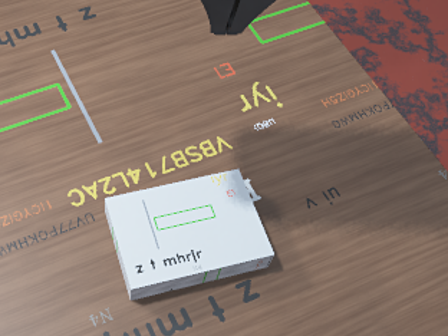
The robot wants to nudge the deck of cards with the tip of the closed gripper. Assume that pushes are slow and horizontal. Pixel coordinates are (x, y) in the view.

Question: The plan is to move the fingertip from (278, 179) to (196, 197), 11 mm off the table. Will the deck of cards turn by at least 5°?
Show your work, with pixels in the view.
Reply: In the view, it goes mostly left.
The center of mass is at (186, 232).
The push's line passes above the center of mass.
Pushing left, above the center of mass, turns it counterclockwise.
Answer: Yes.
